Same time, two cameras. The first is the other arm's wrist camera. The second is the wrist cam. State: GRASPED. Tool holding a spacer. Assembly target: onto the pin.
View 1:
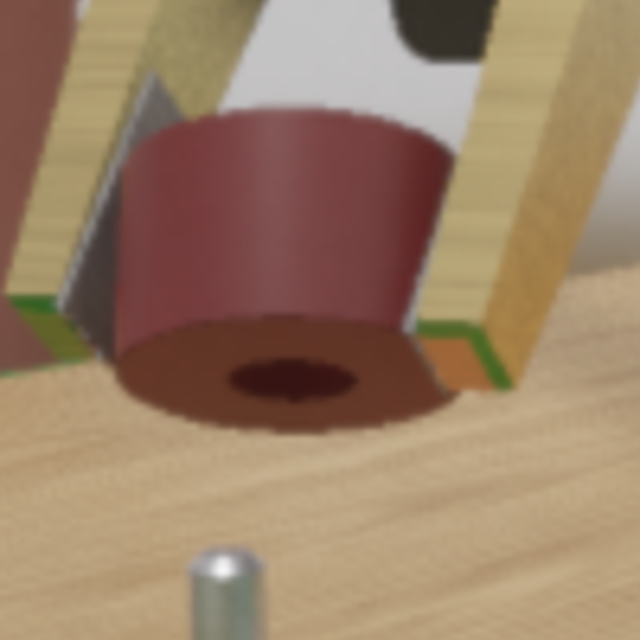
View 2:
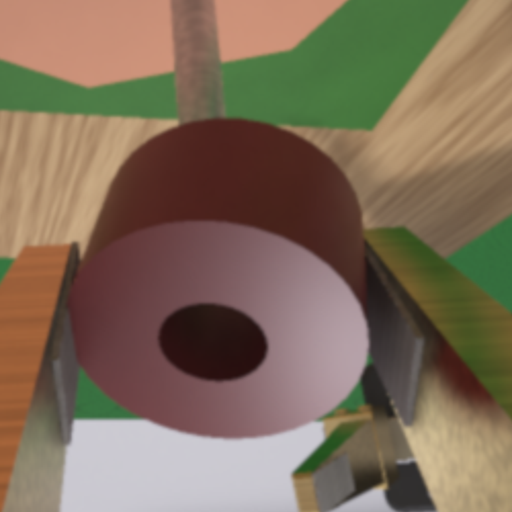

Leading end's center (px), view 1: [292, 381]
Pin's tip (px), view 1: [226, 553]
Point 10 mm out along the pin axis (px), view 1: [224, 445]
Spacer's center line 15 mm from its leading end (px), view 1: [294, 232]
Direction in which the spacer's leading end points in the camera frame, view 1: [-0.04, 0.95, -0.30]
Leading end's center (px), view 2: [230, 233]
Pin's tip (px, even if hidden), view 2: [206, 175]
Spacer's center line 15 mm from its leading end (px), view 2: [217, 311]
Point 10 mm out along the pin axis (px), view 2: [211, 236]
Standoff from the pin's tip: 14 mm
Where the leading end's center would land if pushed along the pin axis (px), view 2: [222, 137]
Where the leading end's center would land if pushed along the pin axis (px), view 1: [294, 530]
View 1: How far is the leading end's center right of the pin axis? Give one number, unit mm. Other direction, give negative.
6
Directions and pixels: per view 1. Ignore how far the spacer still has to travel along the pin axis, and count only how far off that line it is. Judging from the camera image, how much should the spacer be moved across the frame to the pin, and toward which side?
6 mm toward the left
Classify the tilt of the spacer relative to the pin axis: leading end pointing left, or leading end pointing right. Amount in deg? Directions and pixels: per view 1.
2° left
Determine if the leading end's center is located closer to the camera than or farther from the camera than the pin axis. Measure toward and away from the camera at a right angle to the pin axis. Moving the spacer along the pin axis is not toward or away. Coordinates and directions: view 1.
Farther
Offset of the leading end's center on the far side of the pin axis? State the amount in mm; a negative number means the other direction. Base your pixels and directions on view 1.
8
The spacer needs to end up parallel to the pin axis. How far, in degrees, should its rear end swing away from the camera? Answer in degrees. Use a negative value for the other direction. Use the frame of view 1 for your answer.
-29
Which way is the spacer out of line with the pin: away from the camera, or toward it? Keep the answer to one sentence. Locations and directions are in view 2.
It is out of line toward the camera.
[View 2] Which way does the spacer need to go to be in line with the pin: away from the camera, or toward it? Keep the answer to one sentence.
It needs to go away from the camera.
